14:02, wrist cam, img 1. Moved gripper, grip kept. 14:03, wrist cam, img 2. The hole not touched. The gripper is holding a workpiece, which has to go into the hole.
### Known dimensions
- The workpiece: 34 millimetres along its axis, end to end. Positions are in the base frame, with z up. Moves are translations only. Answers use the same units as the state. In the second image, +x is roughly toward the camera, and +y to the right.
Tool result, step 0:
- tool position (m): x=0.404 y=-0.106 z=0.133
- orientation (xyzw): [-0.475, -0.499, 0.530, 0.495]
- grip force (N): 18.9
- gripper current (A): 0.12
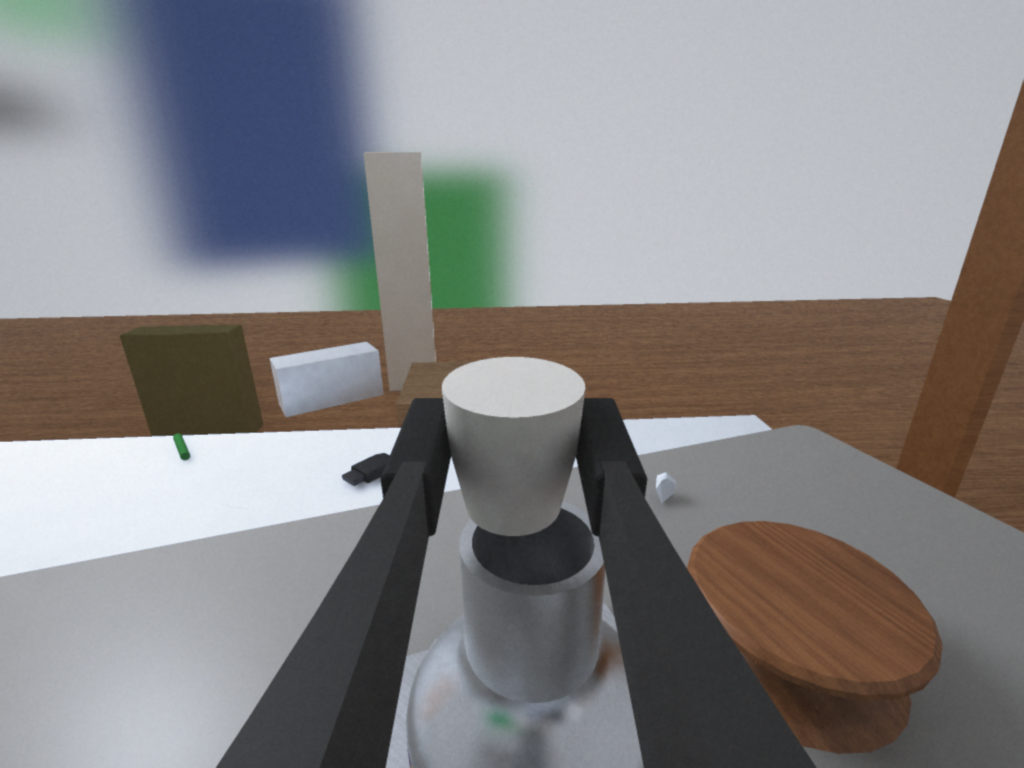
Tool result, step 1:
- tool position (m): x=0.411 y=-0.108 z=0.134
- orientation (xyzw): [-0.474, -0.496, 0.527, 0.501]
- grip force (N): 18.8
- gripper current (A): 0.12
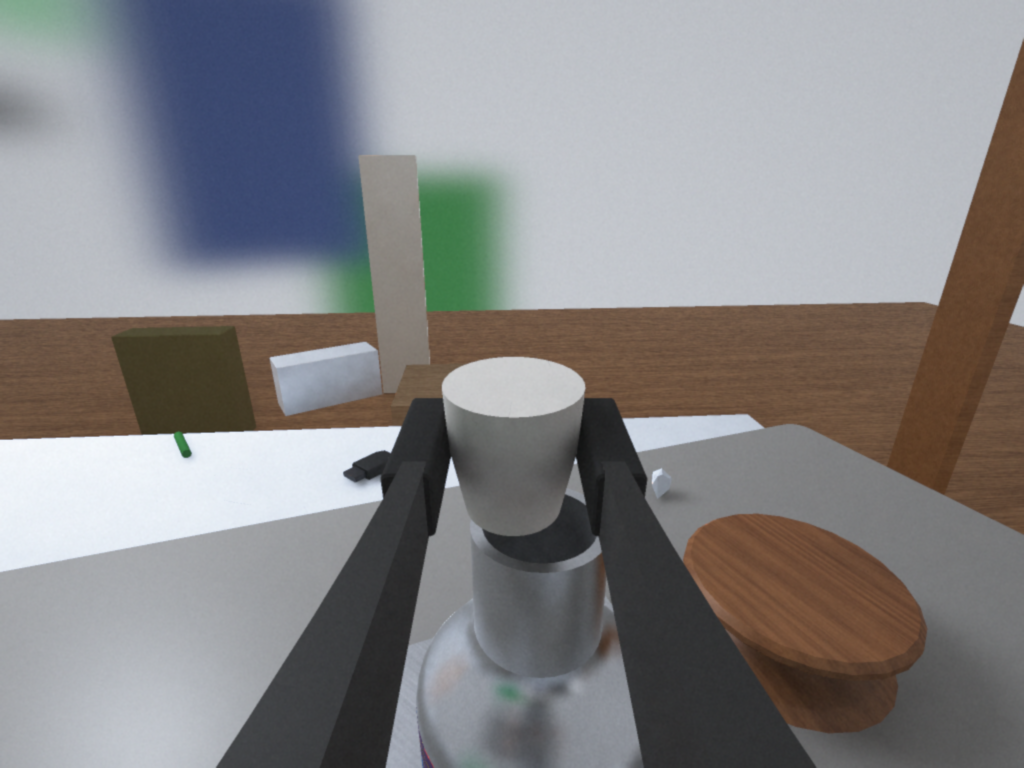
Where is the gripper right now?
x=0.411 y=-0.108 z=0.134
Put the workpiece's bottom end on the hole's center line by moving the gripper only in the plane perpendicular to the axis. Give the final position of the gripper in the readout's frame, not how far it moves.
x=0.406 y=-0.101 z=0.134
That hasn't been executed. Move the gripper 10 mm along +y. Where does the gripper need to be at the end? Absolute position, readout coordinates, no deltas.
x=0.411 y=-0.098 z=0.134
